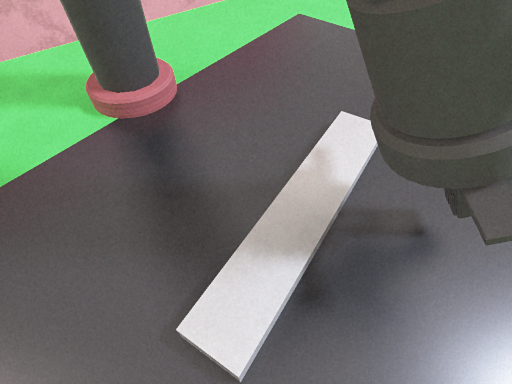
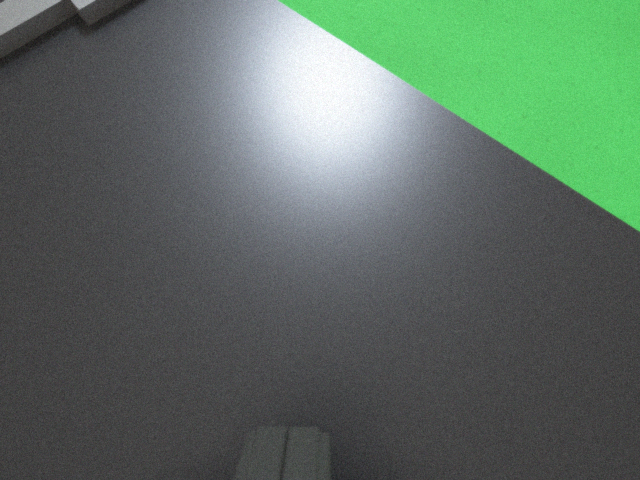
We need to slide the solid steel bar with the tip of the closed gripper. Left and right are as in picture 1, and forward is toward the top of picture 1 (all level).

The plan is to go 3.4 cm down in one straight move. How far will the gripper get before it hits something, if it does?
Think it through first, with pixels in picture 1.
Path of the gripper's tip: [462, 202] to [440, 230]
Height above the table: 2.4 cm to -1.0 cm
After 2.2 cm, a finger hits the table at [433, 214].
Answer: About 2.2 cm
